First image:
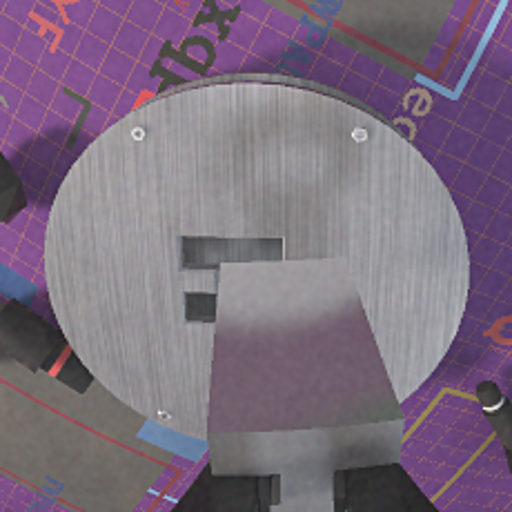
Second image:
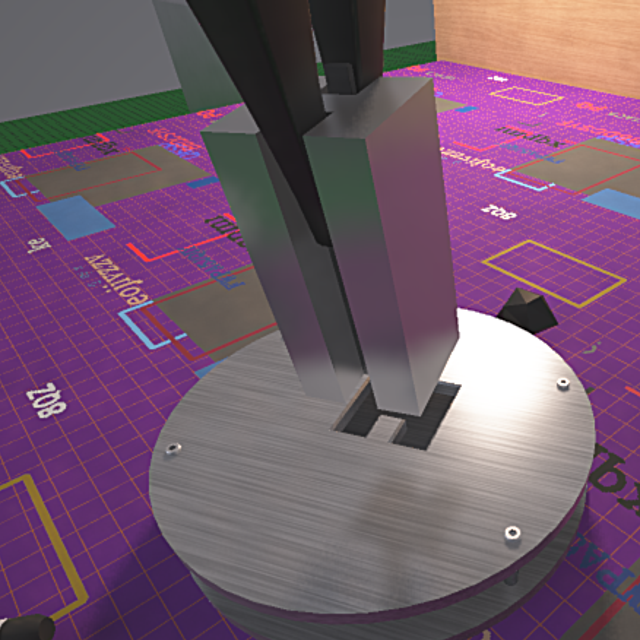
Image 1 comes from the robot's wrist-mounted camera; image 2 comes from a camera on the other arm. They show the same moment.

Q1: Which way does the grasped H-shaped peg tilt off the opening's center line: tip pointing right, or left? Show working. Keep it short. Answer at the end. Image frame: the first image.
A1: Tip at [284, 312]
50 mm back along its center line: [297, 416]
If it were straight, that would be at [282, 413]
The difference has a component of 15.6 px right
At about 4.24 px/mm, that's 15.6 / 4.24 = 3.7 mm
Its tail end leans asin(3.7 / 50) = 4° that way, so its tip points left
=> Left
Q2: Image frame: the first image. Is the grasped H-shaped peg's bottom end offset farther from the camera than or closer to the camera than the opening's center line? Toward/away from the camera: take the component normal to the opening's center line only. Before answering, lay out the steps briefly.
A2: The first image: tip at [284, 312], opening at [231, 283]
The second image: tip at [386, 365], opening at [398, 406]
Let g be the gap along the axis, d the offset away from the first image's camera, and s the offset to the right in the first image
s ≈ 18.8 mm
In the first image it looks 5.9 mm out along the axis: 0.48 g + 0.87 d - 0.07 s = 5.9
In the second image it looks 13.3 mm out along the axis: 0.76 g + 0.38 d - 0.52 s = 13.3
Solving: g = 36.2 mm, d = -11.7 mm
=> Closer
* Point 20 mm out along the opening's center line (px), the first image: [226, 310]
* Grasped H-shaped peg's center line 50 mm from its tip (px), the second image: [349, 212]
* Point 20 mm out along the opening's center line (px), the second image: [392, 365]
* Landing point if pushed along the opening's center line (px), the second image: [399, 445]
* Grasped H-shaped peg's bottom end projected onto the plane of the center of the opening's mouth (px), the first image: [285, 262]
